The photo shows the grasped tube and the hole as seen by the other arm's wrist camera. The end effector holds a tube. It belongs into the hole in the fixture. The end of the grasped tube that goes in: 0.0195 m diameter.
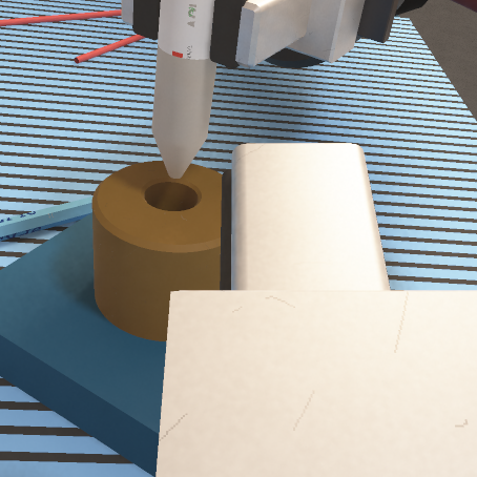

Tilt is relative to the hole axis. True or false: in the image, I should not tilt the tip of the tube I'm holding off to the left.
True
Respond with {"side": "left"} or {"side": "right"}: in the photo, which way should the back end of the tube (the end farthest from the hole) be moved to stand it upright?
{"side": "left"}
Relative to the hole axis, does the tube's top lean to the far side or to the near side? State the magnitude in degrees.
0 deg
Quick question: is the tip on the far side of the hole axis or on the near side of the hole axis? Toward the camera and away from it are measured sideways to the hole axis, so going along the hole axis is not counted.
far side
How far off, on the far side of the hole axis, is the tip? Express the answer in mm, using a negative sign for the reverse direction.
1.5
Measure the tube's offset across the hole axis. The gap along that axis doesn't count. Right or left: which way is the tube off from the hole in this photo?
It's off to the right.
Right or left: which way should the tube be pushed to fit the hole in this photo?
It should be pushed to the left.
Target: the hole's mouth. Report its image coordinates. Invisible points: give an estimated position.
(171, 193)
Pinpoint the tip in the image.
(175, 175)
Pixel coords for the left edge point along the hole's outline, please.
(144, 191)
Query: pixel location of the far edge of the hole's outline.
(172, 179)
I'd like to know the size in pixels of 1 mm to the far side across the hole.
1.5
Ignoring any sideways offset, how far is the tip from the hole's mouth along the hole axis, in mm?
7.2 mm
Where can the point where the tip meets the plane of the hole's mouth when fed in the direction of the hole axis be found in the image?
(174, 191)
